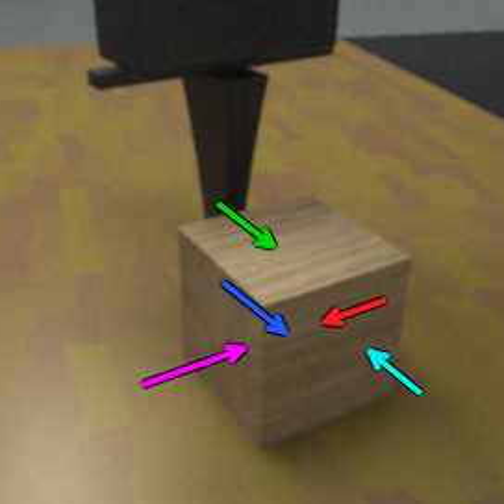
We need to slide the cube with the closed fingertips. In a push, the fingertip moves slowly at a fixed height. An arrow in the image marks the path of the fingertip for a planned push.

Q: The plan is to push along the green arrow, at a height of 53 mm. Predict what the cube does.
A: It slides along with almost no turn.
